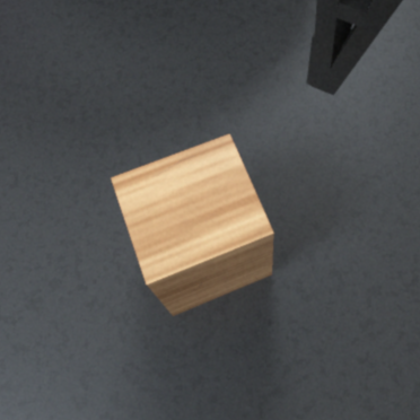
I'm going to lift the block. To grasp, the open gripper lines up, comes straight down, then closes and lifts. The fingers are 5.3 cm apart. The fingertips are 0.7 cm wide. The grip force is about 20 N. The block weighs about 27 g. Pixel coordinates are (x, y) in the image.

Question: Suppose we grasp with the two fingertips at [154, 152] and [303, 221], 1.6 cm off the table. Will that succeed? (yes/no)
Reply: no
